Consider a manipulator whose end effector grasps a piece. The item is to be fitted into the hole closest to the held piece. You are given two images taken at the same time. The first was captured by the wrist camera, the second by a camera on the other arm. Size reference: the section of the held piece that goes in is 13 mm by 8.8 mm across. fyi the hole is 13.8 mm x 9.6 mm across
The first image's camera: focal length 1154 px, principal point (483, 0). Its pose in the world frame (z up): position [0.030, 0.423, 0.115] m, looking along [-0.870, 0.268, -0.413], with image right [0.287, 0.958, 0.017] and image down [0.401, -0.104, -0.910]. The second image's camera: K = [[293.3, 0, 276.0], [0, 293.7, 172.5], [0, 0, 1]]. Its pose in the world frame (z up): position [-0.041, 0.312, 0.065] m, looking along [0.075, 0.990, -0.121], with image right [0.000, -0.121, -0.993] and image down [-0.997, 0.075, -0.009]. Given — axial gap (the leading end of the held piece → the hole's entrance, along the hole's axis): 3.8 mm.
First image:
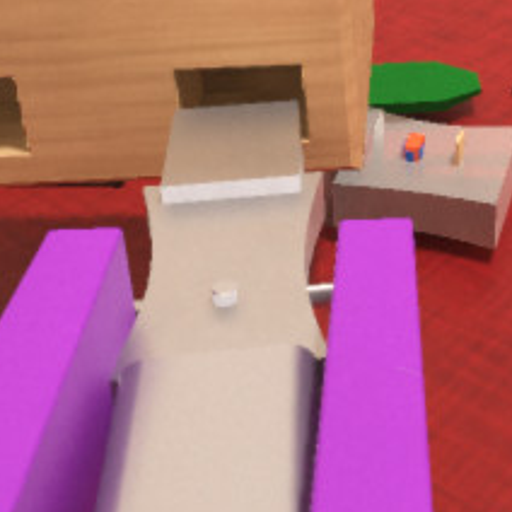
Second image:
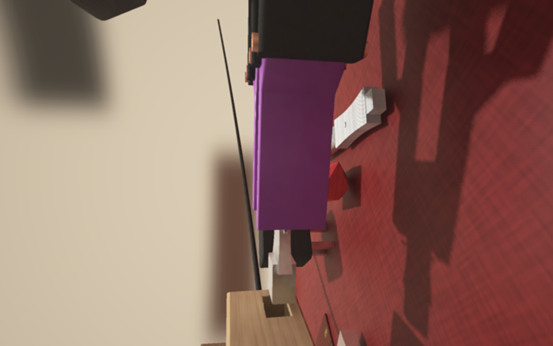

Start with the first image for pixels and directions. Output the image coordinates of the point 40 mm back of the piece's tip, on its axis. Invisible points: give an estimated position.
(221, 404)

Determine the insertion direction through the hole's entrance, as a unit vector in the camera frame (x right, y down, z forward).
[-0.05, -0.41, 0.91]

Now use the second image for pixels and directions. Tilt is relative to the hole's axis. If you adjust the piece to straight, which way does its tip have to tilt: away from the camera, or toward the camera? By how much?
Away from the camera, 6 degrees

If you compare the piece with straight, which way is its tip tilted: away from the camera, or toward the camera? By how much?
Toward the camera, 6 degrees

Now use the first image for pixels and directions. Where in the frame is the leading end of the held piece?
(240, 138)

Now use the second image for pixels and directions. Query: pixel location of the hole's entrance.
(276, 305)

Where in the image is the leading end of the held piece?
(281, 295)

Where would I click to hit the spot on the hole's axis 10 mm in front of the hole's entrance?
(276, 281)

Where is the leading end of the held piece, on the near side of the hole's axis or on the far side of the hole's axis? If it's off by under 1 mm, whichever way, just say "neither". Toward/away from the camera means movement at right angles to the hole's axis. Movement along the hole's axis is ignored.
neither

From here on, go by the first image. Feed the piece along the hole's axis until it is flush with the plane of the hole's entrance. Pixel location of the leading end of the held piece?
(245, 120)

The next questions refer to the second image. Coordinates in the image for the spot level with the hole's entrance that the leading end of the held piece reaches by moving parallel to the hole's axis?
(280, 304)

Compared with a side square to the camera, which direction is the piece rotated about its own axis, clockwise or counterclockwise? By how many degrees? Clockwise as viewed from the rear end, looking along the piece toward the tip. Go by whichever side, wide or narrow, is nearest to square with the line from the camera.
counterclockwise, 9°

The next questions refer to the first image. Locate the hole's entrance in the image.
(242, 106)

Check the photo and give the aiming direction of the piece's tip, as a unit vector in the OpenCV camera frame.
[-0.15, -0.41, 0.90]

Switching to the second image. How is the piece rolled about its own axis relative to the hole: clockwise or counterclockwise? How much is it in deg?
clockwise, 1°

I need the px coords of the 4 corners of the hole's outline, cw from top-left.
(262, 296), (284, 294), (291, 315), (266, 317)

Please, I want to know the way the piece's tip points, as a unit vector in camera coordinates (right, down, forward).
[-0.01, 1.00, 0.06]

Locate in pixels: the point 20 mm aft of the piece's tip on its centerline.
(281, 245)

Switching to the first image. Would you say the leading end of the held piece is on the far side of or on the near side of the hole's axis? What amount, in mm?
far side, 1.7 mm

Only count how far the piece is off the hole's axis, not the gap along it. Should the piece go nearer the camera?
Yes
